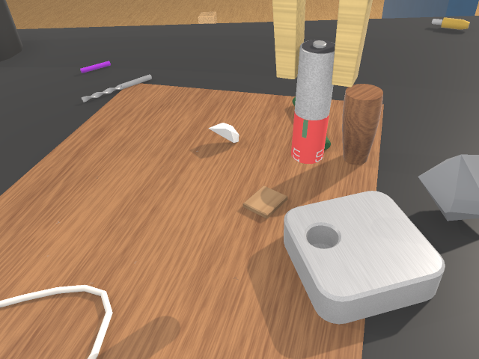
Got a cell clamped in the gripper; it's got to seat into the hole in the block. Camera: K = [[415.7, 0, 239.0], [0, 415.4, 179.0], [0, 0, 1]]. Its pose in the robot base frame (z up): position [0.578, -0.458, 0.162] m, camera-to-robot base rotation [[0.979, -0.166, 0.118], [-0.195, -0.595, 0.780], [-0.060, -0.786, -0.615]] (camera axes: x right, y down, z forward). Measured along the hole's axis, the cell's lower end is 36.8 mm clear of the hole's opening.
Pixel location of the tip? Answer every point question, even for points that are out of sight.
(306, 155)

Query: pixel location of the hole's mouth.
(322, 235)

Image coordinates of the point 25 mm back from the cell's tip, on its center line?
(312, 105)

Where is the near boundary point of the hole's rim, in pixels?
(322, 246)

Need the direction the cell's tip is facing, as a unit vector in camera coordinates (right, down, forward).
[0.01, 0.77, 0.63]

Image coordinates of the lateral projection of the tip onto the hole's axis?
(328, 173)

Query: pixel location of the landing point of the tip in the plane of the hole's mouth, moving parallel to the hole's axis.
(304, 215)

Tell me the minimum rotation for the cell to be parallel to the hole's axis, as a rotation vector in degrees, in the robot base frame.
[-2, -3, 0]

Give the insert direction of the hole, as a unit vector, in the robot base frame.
[0.00, 0.00, -1.00]

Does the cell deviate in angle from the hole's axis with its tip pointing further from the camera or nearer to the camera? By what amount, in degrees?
1° further

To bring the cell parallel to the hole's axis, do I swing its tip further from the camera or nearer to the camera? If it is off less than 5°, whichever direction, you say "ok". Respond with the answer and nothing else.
ok

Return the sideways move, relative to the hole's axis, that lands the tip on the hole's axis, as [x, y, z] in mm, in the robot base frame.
[4.0, -15.5, 0.0]

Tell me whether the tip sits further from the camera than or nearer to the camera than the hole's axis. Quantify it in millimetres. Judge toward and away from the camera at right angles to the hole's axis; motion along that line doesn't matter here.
12.9 mm further

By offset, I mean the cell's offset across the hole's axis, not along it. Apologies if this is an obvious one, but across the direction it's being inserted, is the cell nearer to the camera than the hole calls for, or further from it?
further
